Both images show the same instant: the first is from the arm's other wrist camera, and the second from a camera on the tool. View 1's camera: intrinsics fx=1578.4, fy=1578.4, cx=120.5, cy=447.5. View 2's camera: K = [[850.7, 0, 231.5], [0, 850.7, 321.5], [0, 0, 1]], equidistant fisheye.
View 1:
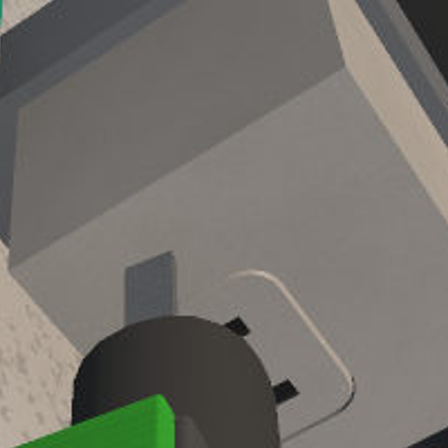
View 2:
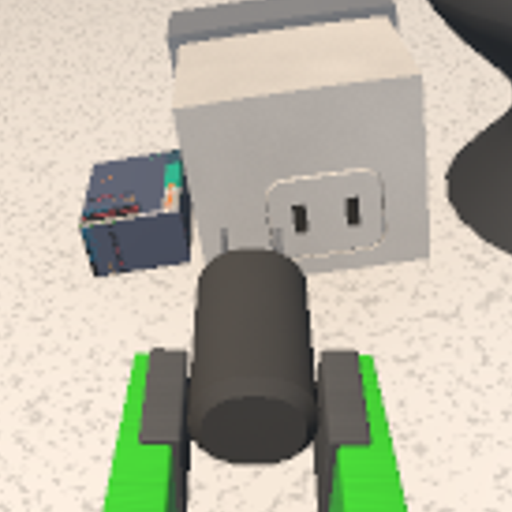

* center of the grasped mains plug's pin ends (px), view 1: (171, 301)
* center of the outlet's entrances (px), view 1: (244, 369)
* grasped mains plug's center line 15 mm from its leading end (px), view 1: (173, 371)
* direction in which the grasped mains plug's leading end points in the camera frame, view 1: [0.01, -0.63, 0.78]
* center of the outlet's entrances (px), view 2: (326, 215)
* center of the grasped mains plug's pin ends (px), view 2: (251, 238)
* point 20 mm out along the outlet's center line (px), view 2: (336, 261)
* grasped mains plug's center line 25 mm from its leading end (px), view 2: (252, 303)
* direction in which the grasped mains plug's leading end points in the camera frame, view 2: [0.01, -0.63, 0.78]
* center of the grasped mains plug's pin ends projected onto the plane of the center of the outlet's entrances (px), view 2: (250, 226)
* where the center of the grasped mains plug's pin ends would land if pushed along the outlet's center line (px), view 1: (169, 276)

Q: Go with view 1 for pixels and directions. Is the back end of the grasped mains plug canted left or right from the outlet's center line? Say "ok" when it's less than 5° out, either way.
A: ok

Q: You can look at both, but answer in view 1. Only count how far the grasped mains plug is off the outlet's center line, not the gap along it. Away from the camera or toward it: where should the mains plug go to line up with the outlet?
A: Away from it

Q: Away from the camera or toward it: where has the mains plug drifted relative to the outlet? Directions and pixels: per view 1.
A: Toward it

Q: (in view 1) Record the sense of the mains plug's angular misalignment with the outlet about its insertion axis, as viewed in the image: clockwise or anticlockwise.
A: clockwise

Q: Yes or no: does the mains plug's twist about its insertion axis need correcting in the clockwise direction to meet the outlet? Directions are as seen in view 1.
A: No

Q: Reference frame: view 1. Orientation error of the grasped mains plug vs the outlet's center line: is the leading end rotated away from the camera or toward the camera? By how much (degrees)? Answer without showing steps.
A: away, 1°

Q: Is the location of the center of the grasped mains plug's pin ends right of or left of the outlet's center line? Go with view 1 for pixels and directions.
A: left

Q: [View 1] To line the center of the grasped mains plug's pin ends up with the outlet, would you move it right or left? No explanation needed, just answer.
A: right

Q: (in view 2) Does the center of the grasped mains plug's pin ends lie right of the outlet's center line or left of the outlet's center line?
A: left
